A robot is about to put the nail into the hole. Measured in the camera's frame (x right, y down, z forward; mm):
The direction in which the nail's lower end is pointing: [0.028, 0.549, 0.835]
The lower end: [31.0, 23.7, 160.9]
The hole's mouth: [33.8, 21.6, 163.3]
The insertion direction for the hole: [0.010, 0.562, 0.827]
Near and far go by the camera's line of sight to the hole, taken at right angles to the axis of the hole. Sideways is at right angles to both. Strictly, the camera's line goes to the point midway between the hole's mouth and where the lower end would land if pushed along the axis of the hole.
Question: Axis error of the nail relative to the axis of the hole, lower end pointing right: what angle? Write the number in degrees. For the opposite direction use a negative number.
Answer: 1

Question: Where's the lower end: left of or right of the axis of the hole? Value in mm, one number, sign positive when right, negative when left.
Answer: -1.4

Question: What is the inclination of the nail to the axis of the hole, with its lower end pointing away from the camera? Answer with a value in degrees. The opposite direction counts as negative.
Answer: 1

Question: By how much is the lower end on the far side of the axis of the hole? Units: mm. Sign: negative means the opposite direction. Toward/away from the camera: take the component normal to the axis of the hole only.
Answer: -4.0
